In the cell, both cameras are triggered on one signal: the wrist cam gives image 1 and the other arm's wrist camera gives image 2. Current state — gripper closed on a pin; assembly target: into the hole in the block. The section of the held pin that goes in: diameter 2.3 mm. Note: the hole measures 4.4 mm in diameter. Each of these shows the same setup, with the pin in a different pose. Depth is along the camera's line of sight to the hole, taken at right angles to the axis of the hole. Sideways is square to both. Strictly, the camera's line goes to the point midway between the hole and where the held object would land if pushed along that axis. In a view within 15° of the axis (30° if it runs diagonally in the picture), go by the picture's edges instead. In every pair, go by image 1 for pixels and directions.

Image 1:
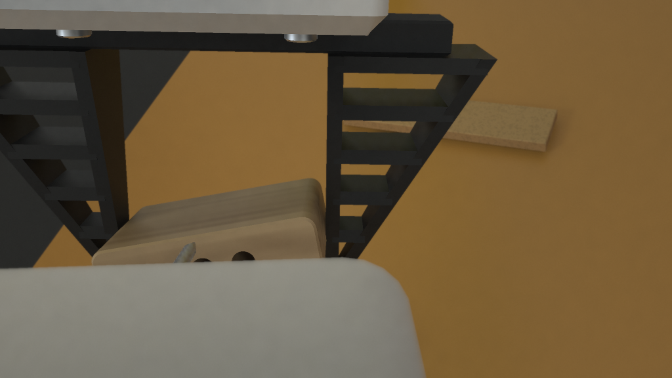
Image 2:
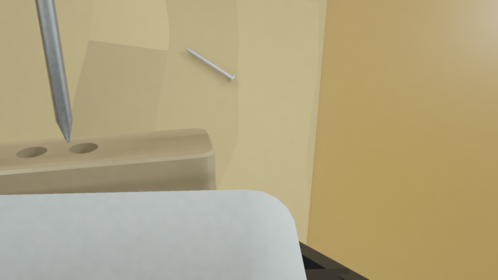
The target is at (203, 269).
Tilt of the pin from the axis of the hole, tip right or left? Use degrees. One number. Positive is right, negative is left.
0
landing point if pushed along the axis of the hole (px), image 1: (198, 235)
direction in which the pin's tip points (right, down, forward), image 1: [0.01, -0.28, 0.96]

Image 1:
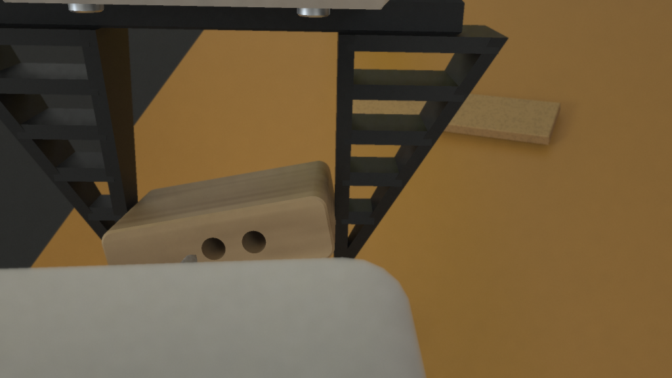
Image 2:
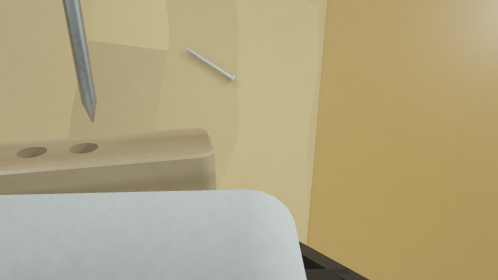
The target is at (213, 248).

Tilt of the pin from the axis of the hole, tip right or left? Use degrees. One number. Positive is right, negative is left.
+3
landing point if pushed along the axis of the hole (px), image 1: (201, 245)
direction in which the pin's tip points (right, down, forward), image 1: [0.01, -0.17, 0.98]

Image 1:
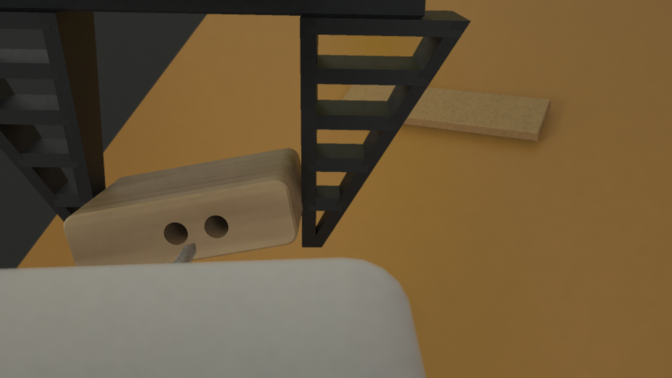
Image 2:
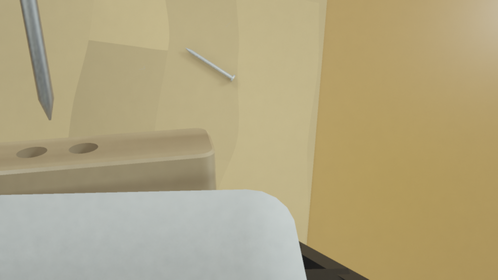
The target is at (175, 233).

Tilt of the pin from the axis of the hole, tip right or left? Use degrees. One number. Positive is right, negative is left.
0
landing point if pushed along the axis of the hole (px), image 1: (200, 234)
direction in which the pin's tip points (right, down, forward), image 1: [0.01, -0.27, 0.96]

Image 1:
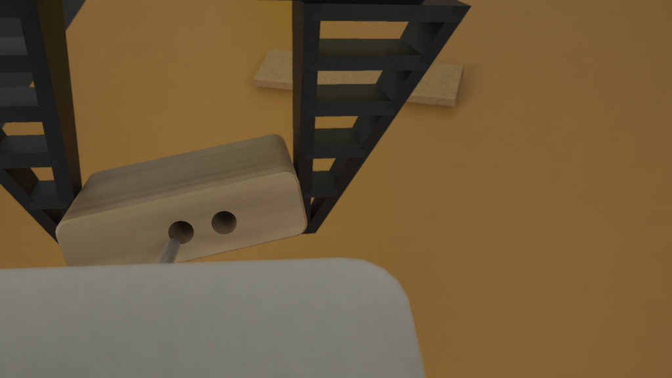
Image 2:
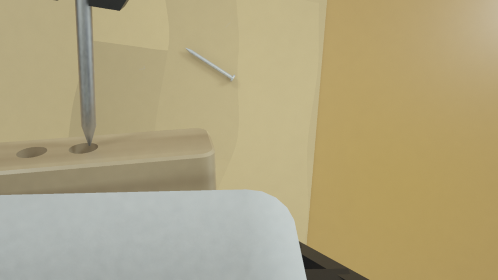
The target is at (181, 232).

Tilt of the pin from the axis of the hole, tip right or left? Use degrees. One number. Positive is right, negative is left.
+5
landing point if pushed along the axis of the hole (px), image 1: (177, 236)
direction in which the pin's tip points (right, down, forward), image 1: [-0.07, -0.33, 0.94]

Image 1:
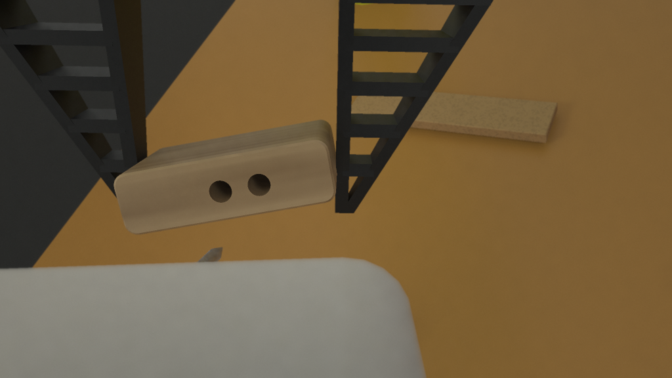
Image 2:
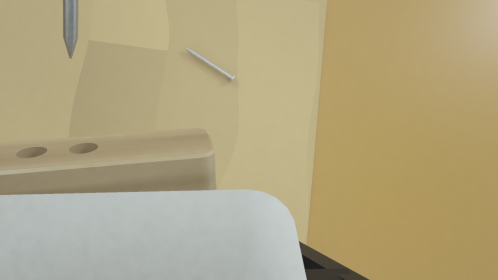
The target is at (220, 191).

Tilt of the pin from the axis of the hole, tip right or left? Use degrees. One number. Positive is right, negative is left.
+9
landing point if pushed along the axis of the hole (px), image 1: (234, 225)
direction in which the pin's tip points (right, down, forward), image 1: [0.17, -0.24, 0.96]
